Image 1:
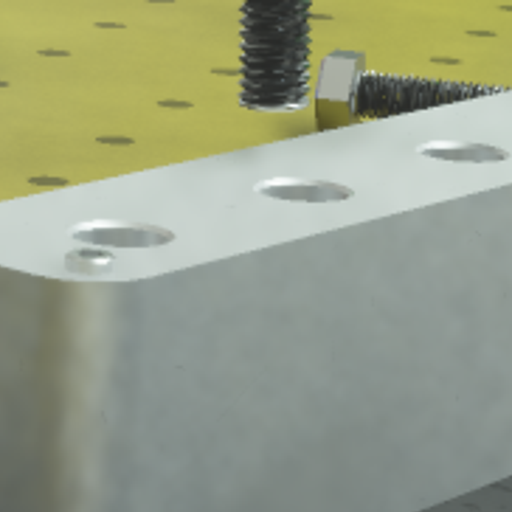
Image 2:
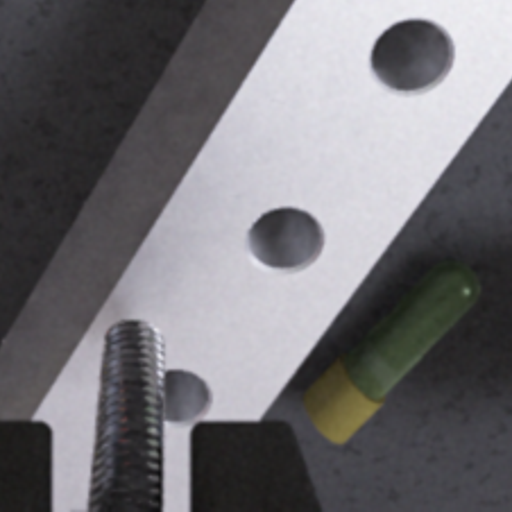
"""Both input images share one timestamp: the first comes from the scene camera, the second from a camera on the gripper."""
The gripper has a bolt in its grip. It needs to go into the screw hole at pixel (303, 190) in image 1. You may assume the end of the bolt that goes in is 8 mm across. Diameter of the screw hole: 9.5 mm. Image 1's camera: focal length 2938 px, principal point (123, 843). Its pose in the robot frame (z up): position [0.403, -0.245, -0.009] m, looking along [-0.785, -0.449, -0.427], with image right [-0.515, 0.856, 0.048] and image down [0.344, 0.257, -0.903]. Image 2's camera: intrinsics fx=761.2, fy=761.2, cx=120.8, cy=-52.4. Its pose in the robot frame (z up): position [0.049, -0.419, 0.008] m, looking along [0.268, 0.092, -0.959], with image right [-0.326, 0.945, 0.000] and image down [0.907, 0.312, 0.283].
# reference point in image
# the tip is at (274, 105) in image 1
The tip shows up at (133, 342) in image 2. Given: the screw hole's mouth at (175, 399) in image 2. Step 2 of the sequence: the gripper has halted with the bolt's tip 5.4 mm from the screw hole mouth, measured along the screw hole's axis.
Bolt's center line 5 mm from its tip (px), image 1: (274, 57)
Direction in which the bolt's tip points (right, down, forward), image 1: [0.00, 0.91, 0.42]
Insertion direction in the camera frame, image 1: [-0.05, 0.90, 0.43]
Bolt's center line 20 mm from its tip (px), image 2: (126, 494)
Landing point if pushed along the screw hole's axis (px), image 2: (133, 311)
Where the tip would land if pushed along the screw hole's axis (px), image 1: (270, 155)
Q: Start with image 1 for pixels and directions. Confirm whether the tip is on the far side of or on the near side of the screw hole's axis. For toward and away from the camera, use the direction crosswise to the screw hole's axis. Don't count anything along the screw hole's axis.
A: Far side
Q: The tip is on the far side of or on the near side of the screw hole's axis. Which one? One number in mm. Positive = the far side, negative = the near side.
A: 15.7
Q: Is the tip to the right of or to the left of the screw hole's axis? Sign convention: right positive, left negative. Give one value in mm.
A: -3.8
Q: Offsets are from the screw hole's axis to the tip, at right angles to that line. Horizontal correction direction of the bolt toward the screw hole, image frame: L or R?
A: R
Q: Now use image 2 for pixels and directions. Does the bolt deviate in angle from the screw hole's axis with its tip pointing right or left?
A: Right
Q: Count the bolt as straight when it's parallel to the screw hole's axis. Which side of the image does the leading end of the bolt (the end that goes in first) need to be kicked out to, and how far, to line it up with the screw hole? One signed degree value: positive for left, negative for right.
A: 3°
